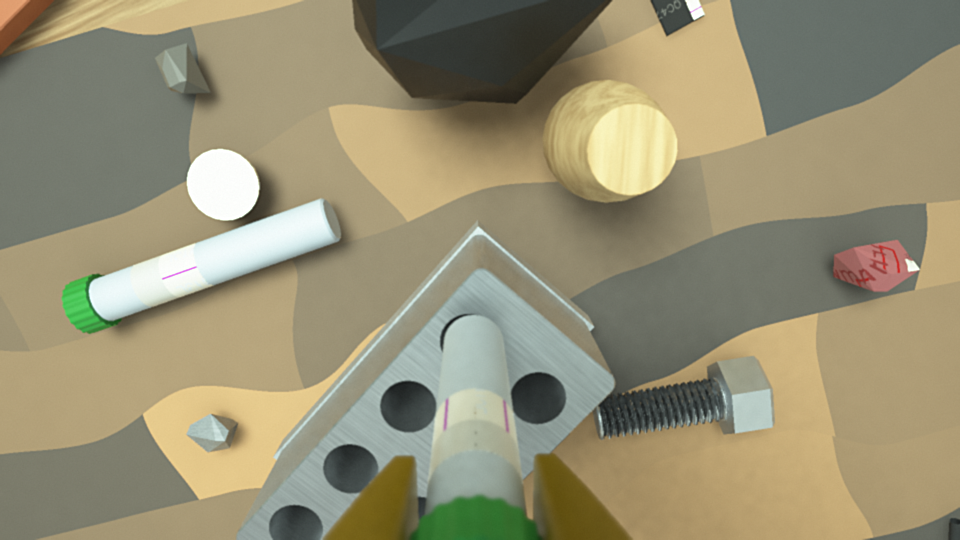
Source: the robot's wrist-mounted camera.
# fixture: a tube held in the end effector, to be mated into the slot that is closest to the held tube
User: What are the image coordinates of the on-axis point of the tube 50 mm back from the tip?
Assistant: [474, 411]

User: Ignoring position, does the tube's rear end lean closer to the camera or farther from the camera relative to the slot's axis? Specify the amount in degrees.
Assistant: 0 degrees

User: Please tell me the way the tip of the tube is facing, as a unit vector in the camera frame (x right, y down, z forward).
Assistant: [-0.01, -0.24, 0.97]

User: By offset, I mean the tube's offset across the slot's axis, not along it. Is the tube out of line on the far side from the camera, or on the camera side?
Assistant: On the camera side, 3.6 mm.

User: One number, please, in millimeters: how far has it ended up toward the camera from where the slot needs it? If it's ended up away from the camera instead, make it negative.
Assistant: +3.6 mm

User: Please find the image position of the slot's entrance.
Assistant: [468, 341]

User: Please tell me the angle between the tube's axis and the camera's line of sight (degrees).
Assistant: 20 degrees

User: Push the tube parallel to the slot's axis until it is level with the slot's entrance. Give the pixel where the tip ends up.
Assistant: [473, 331]

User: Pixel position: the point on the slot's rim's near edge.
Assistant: [468, 313]

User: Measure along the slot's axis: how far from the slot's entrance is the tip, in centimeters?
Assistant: 1.05 cm

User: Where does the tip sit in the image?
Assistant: [473, 342]

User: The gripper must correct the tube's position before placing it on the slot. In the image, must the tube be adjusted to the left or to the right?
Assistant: To the left

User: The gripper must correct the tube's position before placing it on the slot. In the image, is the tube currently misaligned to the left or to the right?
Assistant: To the right
